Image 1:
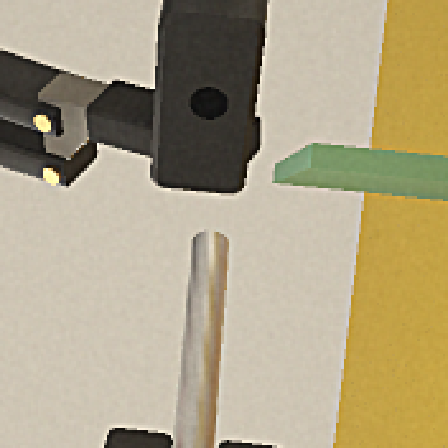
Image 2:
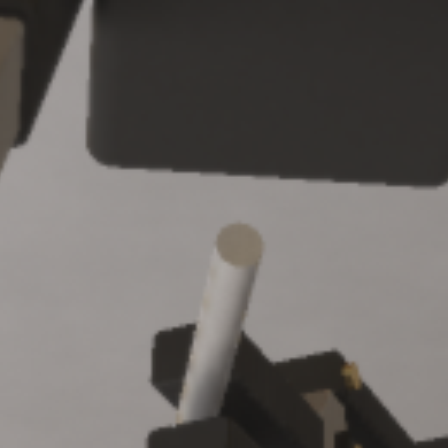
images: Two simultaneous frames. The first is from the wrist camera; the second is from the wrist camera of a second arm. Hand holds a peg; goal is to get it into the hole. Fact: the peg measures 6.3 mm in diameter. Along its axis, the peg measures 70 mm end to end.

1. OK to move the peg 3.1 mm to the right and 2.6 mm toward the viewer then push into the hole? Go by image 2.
Yes. It's already straight, so go ahead.
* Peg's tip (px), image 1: [210, 243]
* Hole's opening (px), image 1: [208, 103]
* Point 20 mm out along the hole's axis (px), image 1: [200, 171]
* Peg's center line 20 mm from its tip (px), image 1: [202, 333]
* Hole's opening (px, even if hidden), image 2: [292, 105]
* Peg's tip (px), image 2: [239, 244]
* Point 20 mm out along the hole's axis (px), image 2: [273, 202]
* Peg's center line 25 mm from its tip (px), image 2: [217, 335]
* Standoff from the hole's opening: 35.4 mm
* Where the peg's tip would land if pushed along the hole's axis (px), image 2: [269, 81]
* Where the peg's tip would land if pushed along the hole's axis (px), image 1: [224, 116]
